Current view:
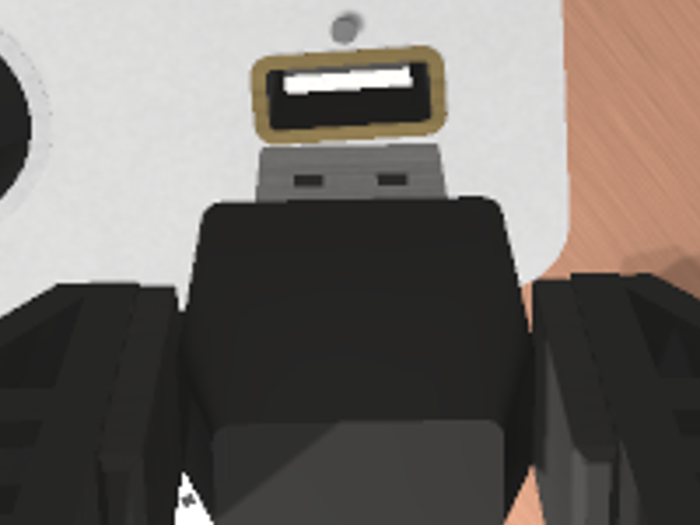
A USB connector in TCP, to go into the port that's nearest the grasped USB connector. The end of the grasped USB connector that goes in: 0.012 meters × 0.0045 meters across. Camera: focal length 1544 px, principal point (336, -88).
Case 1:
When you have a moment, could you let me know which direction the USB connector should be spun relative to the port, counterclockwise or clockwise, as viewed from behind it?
Counterclockwise
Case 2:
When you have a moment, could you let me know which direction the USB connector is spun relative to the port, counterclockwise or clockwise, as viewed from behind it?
Clockwise
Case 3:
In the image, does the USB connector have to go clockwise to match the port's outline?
No.
